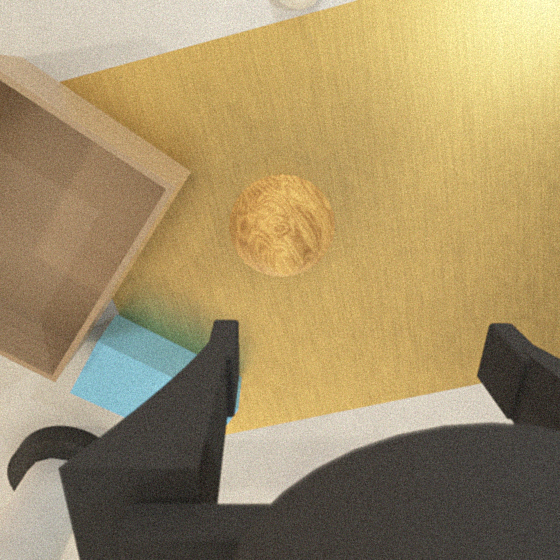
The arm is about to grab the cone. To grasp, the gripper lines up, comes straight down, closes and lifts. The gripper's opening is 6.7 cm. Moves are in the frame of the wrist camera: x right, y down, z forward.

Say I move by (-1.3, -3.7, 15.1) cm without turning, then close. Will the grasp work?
Yes

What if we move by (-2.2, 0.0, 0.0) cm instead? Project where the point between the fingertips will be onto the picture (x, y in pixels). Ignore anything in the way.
(282, 349)

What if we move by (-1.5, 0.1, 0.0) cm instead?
(307, 351)
